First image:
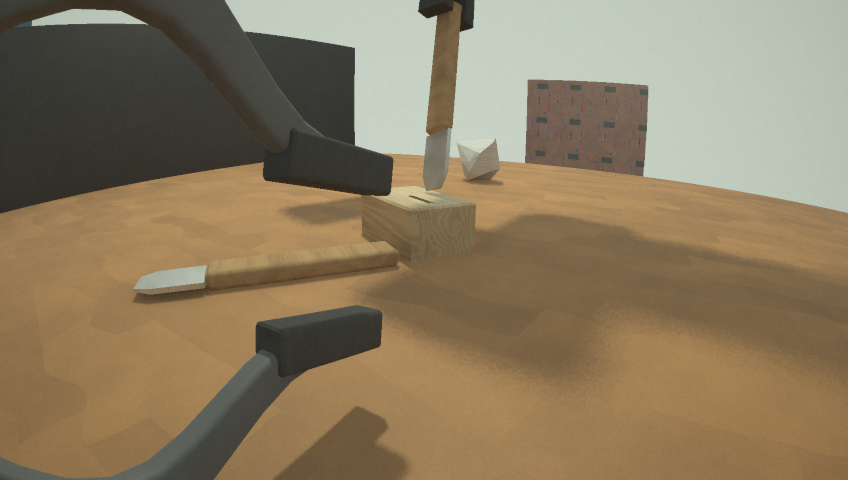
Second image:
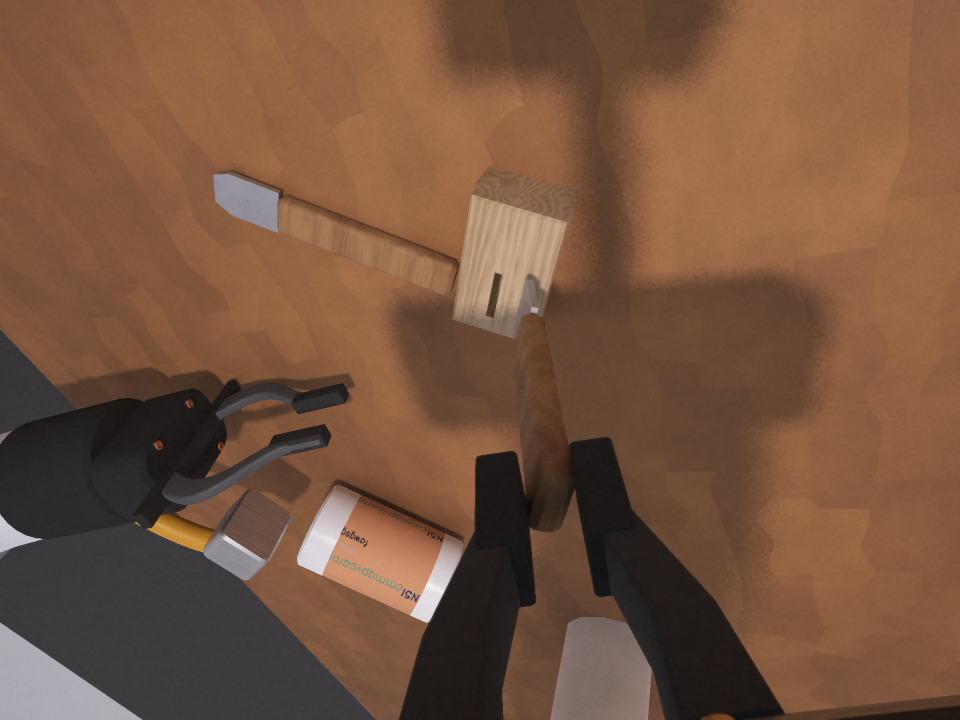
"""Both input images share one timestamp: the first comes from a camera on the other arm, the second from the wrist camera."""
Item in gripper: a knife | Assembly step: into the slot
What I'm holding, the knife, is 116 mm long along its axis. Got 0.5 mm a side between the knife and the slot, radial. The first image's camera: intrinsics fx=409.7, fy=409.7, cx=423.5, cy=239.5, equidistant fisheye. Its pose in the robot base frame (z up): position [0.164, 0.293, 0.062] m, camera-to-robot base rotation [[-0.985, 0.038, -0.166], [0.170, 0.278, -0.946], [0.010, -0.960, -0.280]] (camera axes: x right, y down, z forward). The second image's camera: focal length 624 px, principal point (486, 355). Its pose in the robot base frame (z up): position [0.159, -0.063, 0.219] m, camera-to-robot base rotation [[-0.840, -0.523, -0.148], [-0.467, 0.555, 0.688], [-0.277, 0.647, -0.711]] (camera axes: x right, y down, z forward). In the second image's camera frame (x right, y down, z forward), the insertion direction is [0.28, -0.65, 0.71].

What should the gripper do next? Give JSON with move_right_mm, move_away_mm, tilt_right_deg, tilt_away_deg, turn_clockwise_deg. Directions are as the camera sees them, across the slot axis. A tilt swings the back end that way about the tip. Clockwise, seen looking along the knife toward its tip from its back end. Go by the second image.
{"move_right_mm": -10.5, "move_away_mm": 7.7, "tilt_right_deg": -12, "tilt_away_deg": 17, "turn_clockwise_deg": 0}
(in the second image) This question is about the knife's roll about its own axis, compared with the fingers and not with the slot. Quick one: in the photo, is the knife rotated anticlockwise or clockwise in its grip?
It's rotated clockwise in its grip.
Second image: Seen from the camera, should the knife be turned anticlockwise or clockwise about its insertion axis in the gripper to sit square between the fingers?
Anticlockwise
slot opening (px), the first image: (420, 199)
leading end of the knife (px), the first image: (433, 189)
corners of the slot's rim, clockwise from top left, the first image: (406, 195), (412, 195), (434, 202), (428, 203)
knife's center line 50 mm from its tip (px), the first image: (441, 101)
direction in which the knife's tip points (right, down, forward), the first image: [-0.09, 0.99, -0.07]
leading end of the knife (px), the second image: (522, 297)
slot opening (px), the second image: (494, 295)
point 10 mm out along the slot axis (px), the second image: (487, 310)
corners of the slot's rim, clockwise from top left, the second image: (494, 272), (502, 274), (493, 318), (485, 315)
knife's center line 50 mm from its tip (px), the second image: (531, 362)
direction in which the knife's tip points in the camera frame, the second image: [-0.01, -0.50, 0.87]
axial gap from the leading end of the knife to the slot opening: 3.2 mm
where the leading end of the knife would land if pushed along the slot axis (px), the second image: (524, 292)
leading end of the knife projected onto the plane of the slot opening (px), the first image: (433, 195)
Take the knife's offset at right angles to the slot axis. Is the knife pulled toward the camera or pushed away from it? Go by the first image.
pushed
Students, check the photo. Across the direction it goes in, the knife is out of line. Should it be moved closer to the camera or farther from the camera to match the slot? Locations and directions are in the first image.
Closer
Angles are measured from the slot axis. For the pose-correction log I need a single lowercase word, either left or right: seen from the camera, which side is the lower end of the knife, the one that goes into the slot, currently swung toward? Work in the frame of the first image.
left
